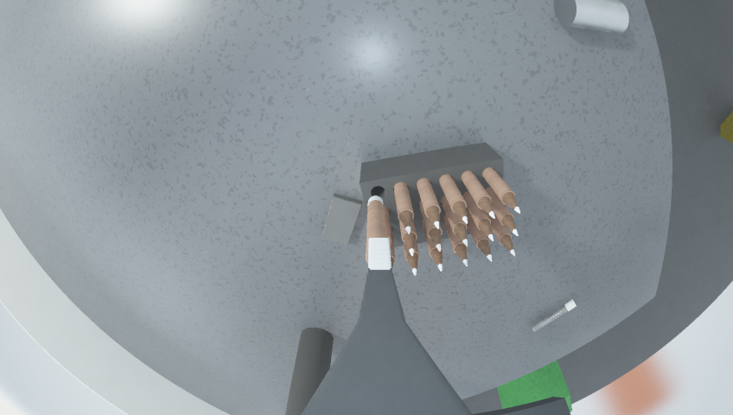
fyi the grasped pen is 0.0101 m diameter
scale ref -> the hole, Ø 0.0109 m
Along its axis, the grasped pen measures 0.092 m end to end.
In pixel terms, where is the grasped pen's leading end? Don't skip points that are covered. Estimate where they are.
(375, 202)
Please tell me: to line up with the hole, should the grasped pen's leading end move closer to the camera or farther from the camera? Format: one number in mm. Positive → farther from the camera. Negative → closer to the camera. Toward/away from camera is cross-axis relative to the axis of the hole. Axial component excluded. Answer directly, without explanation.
2.6
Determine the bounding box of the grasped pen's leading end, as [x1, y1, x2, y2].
[369, 196, 381, 208]
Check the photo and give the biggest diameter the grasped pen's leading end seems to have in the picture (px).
12 px
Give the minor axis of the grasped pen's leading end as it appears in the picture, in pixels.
11 px
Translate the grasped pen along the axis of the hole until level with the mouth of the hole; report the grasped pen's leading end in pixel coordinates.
(375, 189)
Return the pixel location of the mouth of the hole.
(378, 192)
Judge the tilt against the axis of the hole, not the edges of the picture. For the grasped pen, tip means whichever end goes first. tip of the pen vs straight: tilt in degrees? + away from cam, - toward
+11°
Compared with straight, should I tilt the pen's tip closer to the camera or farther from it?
Closer to the camera.
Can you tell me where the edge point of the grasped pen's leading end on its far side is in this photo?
(375, 208)
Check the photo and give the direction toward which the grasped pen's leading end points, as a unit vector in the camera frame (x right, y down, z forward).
[0.02, -0.34, 0.94]
